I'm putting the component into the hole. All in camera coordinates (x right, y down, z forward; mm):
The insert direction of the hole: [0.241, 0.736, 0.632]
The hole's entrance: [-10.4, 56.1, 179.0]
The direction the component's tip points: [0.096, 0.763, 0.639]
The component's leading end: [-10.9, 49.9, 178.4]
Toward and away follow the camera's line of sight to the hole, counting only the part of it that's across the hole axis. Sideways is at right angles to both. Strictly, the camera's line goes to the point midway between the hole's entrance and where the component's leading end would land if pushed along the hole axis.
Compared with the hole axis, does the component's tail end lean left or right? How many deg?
Right, 8 degrees
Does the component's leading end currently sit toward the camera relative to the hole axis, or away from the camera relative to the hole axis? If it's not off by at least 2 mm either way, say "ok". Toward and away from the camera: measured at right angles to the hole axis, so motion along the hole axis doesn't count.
Away
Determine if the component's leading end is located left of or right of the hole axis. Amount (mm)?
Right, 2.2 mm
